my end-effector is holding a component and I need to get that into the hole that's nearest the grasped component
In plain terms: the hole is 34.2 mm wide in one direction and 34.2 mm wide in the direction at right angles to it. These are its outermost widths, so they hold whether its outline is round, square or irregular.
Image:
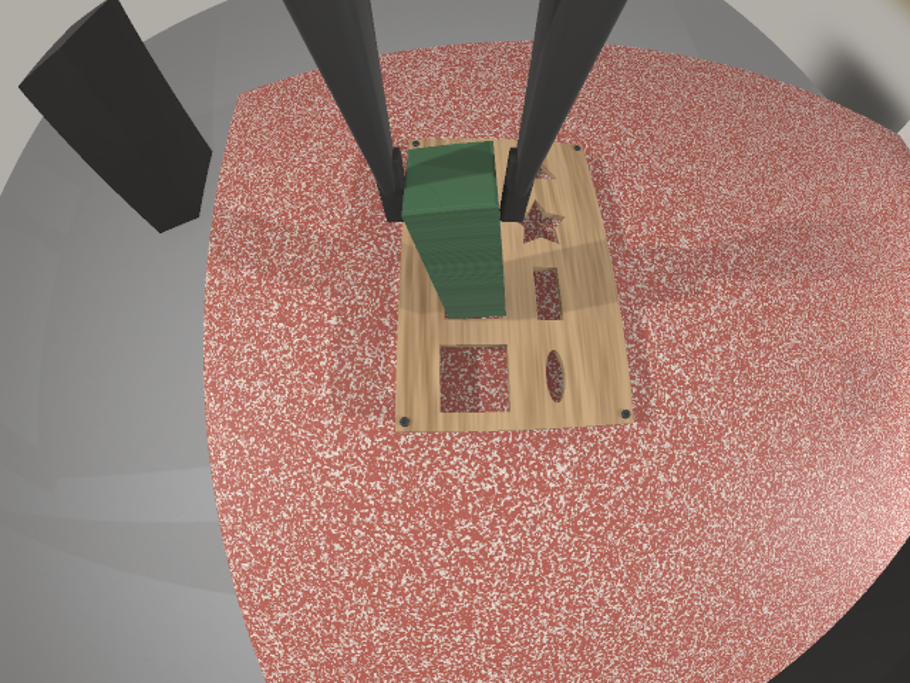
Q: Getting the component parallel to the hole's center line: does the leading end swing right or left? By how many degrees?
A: 8° left
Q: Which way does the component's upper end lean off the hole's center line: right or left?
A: left
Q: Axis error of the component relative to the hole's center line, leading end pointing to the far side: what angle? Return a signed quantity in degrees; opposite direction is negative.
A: 1
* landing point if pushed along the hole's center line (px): [476, 298]
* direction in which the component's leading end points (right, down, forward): [0.15, 0.29, 0.95]
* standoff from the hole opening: 9.3 mm
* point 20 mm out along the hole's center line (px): [473, 278]
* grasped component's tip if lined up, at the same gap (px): [472, 286]
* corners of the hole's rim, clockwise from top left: [443, 268], [498, 268], [501, 318], [444, 319]
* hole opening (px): [472, 292]
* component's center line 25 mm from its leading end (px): [472, 272]
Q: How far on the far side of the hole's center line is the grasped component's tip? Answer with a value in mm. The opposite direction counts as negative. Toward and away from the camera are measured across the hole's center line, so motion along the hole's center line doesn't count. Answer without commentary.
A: -3.5
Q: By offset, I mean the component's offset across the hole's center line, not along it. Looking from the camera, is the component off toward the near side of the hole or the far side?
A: Near side
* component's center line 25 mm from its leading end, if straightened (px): [479, 272]
